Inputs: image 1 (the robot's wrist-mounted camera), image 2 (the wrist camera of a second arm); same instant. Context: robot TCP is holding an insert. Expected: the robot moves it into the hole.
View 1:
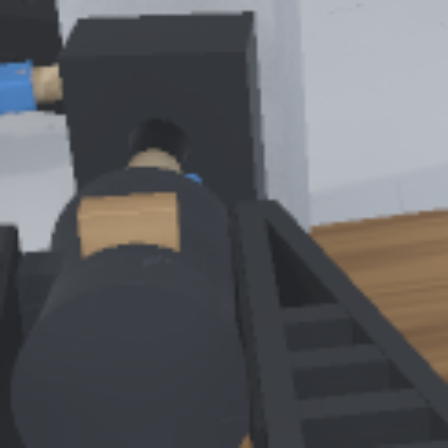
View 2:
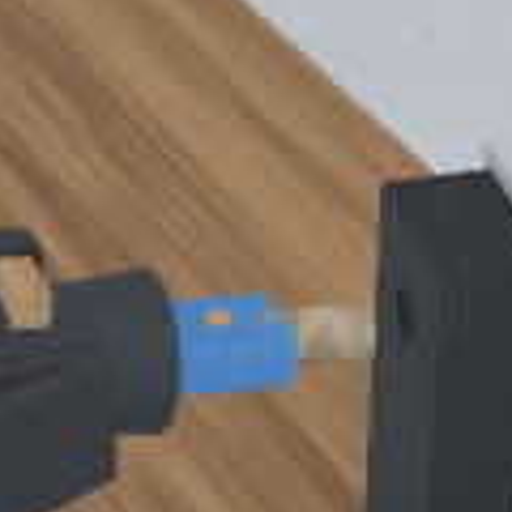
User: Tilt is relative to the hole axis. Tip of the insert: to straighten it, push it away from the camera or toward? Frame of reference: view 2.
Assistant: Toward

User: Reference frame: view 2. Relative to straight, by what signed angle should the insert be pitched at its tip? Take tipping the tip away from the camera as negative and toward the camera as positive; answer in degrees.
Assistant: +10.5°

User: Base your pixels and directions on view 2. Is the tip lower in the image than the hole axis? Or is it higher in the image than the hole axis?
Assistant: Lower

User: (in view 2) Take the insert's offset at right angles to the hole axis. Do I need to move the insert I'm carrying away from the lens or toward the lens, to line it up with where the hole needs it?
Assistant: I need to move it toward the lens.

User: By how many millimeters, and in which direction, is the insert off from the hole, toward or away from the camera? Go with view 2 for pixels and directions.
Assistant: 0.8 mm away from the camera
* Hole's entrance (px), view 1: (158, 147)
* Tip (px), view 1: (153, 176)
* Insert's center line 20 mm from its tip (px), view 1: (147, 247)
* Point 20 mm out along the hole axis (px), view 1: (128, 242)
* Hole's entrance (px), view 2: (404, 315)
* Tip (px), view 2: (363, 331)
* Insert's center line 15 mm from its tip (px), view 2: (224, 343)
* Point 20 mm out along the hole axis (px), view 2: (208, 342)
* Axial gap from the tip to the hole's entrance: 4.1 mm
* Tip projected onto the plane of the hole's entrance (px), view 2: (403, 325)
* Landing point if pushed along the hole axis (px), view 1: (159, 158)
